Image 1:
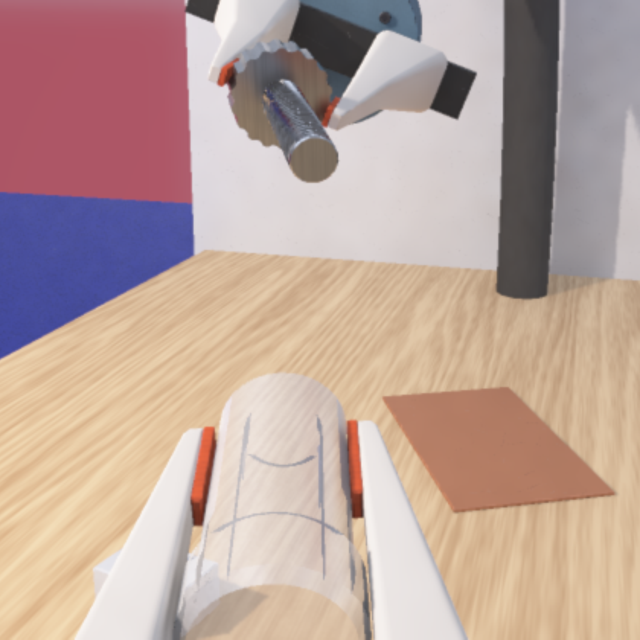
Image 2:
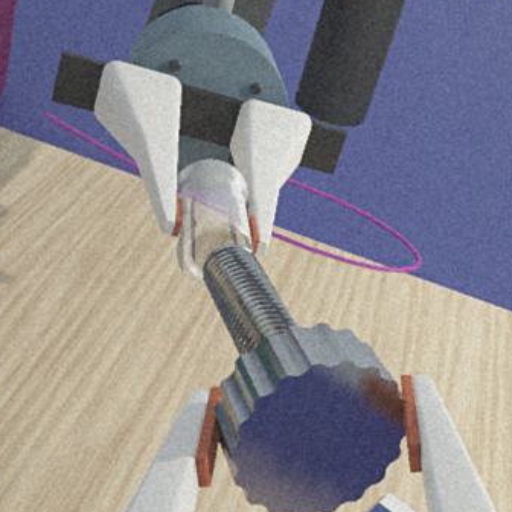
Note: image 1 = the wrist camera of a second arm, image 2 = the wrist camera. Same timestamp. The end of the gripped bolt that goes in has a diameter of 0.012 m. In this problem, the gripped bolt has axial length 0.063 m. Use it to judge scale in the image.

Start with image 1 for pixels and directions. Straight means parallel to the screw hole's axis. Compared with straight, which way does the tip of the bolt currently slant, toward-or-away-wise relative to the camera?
Away from the camera

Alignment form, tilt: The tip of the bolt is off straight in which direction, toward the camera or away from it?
The tip is off straight by 2.4° away from the camera.

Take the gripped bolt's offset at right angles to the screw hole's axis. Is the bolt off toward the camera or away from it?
toward

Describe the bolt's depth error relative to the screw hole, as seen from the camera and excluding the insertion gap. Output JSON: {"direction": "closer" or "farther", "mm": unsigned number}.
{"direction": "closer", "mm": 28}

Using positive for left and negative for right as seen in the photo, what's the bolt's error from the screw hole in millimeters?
-5 mm

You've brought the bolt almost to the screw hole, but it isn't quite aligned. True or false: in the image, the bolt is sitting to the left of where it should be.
False

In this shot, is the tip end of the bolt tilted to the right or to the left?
It's tilted to the right.

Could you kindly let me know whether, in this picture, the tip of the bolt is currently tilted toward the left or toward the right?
The tip is tilted toward the right.

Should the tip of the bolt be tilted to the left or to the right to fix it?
The tip should be tilted to the left.
